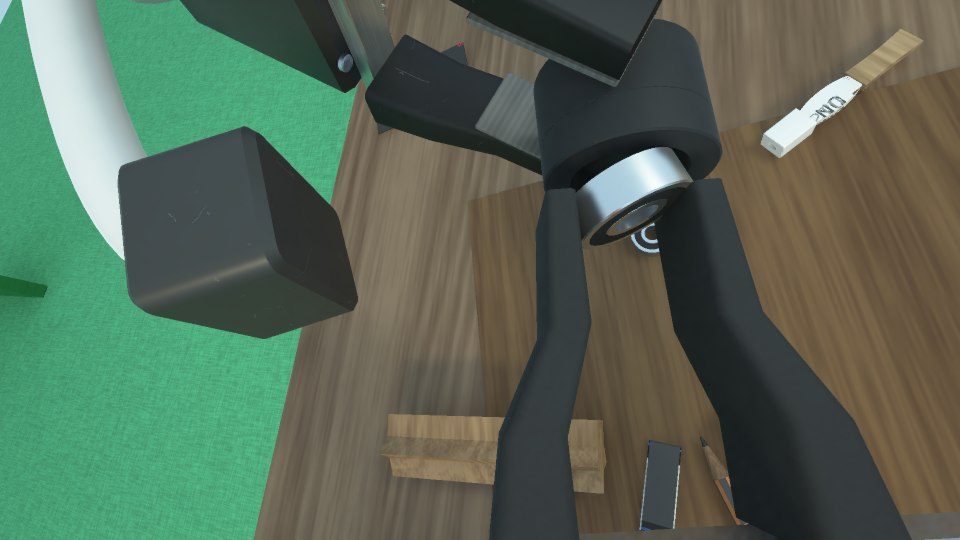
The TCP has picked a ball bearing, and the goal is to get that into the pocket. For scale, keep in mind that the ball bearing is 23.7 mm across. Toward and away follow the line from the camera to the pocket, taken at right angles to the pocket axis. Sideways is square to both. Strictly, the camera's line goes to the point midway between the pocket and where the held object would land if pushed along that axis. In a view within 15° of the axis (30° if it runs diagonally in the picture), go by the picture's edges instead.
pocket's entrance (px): (628, 177)
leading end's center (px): (617, 186)
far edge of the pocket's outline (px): (631, 199)
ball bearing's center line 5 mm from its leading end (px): (629, 207)
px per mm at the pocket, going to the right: 5.0
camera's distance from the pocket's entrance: 10.3 cm
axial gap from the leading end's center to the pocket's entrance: 4.3 mm
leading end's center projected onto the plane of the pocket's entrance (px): (614, 167)
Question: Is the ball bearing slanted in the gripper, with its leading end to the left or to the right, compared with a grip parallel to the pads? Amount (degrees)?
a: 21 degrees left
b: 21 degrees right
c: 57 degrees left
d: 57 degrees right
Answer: a
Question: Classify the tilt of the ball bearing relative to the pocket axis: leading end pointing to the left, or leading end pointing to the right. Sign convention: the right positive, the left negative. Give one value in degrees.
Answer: -20
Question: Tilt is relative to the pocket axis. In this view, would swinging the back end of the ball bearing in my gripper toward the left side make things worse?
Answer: No
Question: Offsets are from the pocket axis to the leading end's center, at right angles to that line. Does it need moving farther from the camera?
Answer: Yes.
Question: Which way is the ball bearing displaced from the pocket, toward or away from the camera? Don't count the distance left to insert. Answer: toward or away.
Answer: toward
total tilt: 21 degrees
